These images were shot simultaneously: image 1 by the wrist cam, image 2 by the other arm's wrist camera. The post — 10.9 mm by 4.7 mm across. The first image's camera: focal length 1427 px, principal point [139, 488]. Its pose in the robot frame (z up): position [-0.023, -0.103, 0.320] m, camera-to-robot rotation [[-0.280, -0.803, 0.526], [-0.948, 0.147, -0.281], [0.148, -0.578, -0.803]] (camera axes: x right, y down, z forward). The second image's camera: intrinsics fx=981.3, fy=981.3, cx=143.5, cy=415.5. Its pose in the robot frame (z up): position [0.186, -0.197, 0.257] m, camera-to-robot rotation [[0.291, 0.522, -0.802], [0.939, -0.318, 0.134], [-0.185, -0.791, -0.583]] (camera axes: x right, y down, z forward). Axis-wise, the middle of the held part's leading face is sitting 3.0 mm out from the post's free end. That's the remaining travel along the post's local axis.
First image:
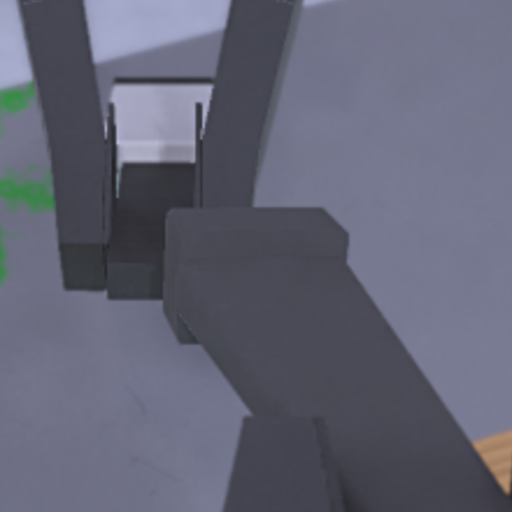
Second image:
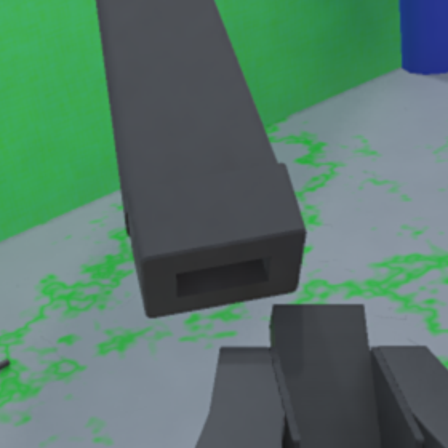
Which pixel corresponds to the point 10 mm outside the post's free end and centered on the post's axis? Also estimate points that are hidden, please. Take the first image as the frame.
[148, 311]
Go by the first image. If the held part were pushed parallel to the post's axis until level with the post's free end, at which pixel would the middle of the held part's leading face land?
[242, 253]
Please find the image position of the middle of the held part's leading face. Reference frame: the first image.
[243, 261]
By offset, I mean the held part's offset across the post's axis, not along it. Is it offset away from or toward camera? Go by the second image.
Toward
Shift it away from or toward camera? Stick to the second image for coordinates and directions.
Away
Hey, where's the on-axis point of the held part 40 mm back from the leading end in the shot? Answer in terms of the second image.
[161, 37]
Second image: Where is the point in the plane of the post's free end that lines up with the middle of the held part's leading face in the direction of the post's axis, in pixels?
[224, 298]
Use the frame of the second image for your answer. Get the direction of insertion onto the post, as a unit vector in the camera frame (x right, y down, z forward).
[-0.01, 0.88, -0.47]
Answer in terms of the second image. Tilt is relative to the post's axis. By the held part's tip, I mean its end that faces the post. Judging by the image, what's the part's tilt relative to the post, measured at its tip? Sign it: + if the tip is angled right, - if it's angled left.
10.0°
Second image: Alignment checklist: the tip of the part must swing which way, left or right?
left
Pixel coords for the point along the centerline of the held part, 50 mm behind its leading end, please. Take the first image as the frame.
[361, 427]
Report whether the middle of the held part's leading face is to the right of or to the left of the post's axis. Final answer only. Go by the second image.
left
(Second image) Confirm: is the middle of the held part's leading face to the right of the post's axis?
no
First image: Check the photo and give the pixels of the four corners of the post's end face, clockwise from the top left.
[106, 263], [194, 263], [194, 299], [107, 299]
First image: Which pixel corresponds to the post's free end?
[150, 281]
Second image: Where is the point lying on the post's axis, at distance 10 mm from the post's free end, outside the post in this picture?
[309, 248]
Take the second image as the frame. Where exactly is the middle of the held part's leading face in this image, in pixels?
[223, 277]
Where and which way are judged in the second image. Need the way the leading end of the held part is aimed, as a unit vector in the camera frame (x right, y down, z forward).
[0.18, 0.88, -0.43]
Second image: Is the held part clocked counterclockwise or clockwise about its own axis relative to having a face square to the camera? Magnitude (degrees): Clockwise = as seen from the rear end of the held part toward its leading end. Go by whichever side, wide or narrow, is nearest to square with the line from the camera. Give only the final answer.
counterclockwise, 8.9 deg
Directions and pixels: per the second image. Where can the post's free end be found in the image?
[315, 315]
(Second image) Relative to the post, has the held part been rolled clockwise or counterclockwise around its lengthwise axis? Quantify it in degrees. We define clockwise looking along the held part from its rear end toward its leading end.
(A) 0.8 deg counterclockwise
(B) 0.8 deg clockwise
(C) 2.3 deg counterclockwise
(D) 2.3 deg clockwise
D
